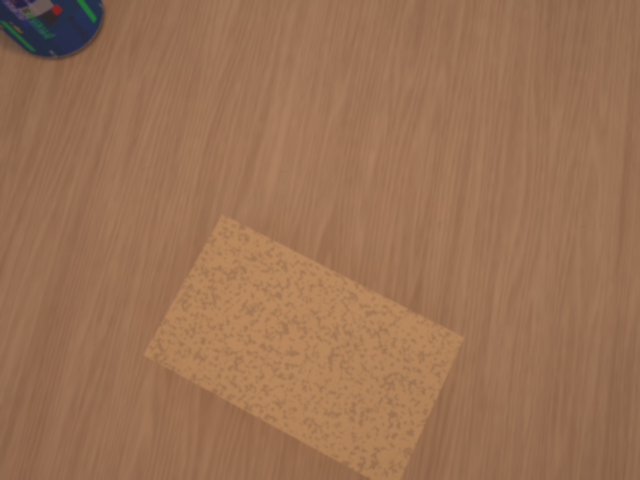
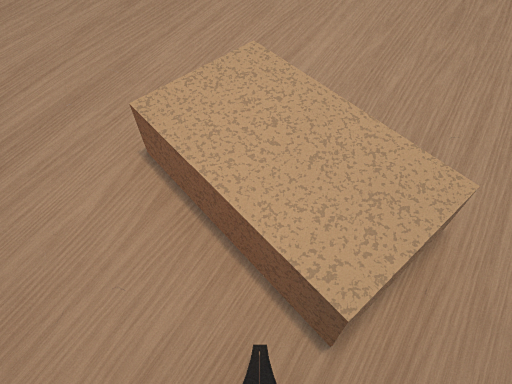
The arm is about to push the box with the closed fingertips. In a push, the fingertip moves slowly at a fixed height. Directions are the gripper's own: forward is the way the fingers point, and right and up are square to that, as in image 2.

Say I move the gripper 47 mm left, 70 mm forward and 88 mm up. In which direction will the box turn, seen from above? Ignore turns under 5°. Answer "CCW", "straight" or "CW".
CW

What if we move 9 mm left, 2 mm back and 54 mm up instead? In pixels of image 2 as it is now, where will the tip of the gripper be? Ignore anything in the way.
[239, 240]
